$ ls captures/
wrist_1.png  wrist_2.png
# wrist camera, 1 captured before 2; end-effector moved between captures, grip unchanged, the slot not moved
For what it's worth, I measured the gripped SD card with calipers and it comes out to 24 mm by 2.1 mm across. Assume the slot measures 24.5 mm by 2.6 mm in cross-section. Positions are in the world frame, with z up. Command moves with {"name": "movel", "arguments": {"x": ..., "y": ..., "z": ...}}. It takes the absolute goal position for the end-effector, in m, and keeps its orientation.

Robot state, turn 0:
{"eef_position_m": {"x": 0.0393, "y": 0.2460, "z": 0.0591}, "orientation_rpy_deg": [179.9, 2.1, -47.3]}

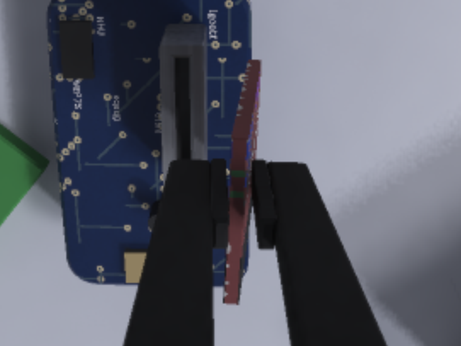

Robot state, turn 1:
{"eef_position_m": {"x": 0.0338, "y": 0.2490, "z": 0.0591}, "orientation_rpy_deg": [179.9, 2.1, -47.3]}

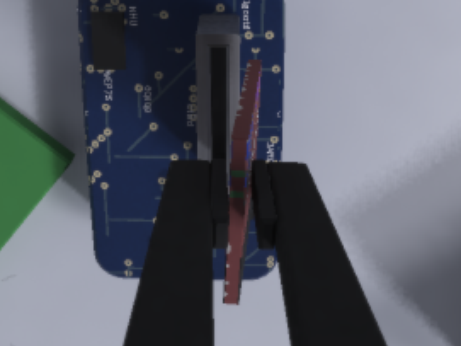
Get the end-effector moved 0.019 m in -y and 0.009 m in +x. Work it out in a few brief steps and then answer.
Now at {"x": 0.0338, "y": 0.2490, "z": 0.0591}
Move by {"x": 0.0090, "y": -0.0190, "z": 0.0000}
x: 0.0338 + 0.0090 = 0.0428
y: 0.2490 - 0.0190 = 0.2300
z: 0.0591 + 0.0000 = 0.0591
Answer: {"name": "movel", "arguments": {"x": 0.0428, "y": 0.2300, "z": 0.0591}}
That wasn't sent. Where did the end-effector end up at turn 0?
{"x": 0.0393, "y": 0.2460, "z": 0.0591}
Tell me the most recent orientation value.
[179.9, 2.1, -47.3]
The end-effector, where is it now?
{"x": 0.0338, "y": 0.2490, "z": 0.0591}
